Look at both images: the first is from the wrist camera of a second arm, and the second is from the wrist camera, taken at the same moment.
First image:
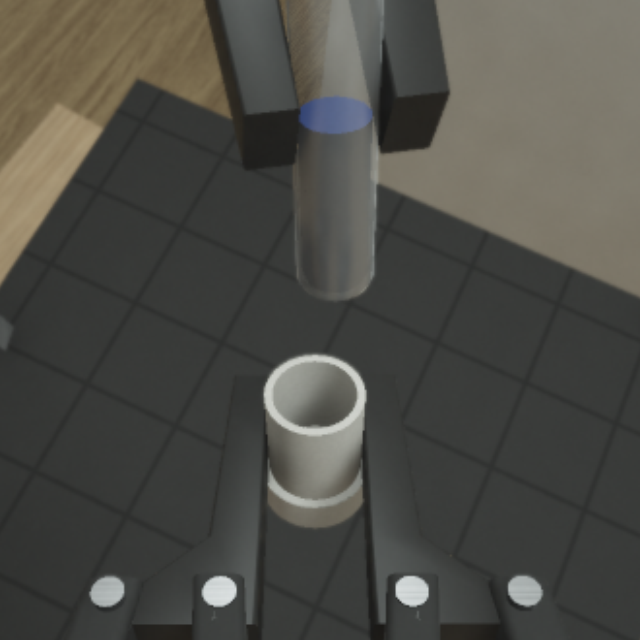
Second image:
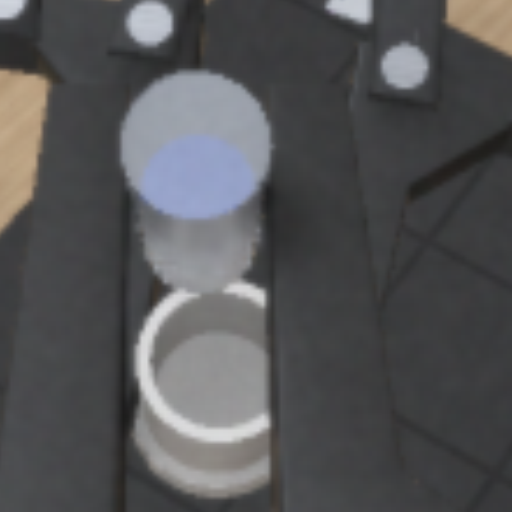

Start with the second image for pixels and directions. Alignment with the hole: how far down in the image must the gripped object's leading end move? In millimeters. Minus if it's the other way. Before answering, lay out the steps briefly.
Tip at [200, 237], hole at [219, 359]
Gap along the axis ≈ 28.4 mm
Pushed straight in, it lands at [200, 316]
Its miss has a component of 42.9 px up in the image
Scale that way ≈ 10.28 px/mm
Offset = 42.9 / 10.28 = 4.2 mm
Final answer: 4.2

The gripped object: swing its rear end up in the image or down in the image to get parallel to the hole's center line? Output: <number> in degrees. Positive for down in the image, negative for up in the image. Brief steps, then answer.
Tip at [200, 237]
30 mm back along its center line: [197, 171]
If it were straight, that would be at [200, 121]
The difference has a component of 48.4 px down in the image
At about 13.91 px/mm, that's 48.4 / 13.91 = 3.5 mm
Its rear end leans asin(3.5 / 30) = 7° that way, so its tip points up in the image
Final answer: -7

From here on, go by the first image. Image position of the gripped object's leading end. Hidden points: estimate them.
[334, 279]

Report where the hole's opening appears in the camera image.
[314, 393]

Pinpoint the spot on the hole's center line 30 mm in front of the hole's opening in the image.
[314, 249]

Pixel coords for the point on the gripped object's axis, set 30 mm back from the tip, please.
[335, 44]

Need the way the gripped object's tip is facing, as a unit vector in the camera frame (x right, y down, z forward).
[0.02, 0.69, 0.72]

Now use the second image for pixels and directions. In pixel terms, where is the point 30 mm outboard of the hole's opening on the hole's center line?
[223, 282]

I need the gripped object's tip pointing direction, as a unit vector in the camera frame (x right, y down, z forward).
[-0.01, 0.16, 0.99]

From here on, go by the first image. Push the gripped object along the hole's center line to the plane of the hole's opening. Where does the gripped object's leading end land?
[331, 413]

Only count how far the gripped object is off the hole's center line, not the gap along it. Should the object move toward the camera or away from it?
away

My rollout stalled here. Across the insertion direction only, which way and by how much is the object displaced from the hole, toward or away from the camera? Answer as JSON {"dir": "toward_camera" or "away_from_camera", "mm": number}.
{"dir": "toward_camera", "mm": 3.7}
